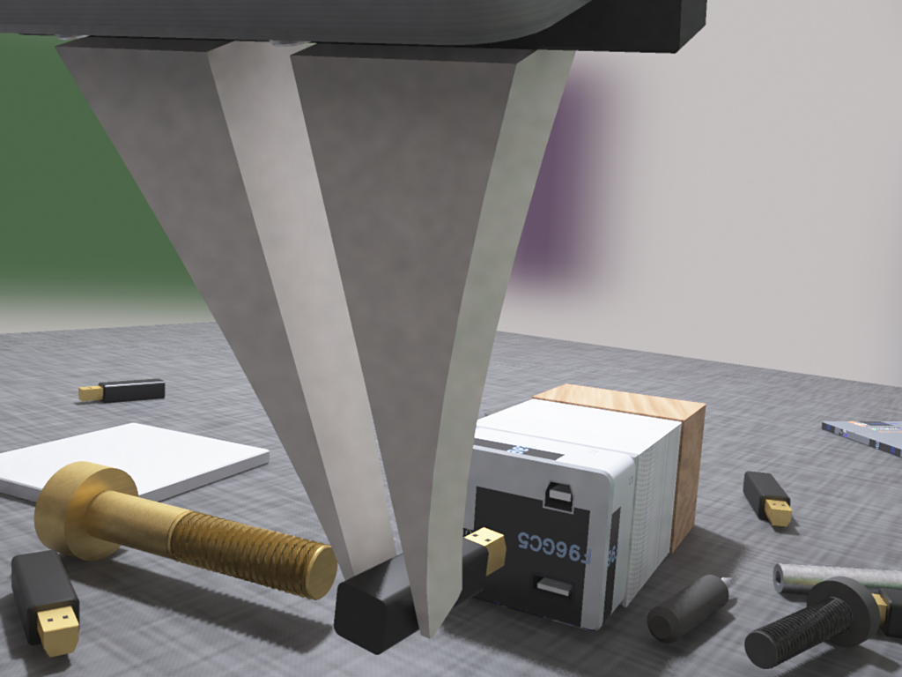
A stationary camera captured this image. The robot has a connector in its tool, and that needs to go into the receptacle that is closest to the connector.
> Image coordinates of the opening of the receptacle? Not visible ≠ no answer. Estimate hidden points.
(559, 496)

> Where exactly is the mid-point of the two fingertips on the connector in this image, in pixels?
(410, 604)

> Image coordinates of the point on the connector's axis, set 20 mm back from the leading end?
(444, 571)

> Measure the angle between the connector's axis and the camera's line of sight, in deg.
36

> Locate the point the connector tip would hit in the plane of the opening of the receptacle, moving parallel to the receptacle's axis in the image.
(558, 498)

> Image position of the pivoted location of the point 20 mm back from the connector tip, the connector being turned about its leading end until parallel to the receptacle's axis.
(452, 573)

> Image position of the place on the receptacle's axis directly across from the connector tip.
(492, 542)

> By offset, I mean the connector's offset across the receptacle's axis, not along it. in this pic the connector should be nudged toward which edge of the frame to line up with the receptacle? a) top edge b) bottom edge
a

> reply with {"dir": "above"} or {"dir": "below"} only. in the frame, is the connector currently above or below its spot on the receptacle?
{"dir": "below"}

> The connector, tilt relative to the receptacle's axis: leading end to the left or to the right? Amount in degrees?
6° right

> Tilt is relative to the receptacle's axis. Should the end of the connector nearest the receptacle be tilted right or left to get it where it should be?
left
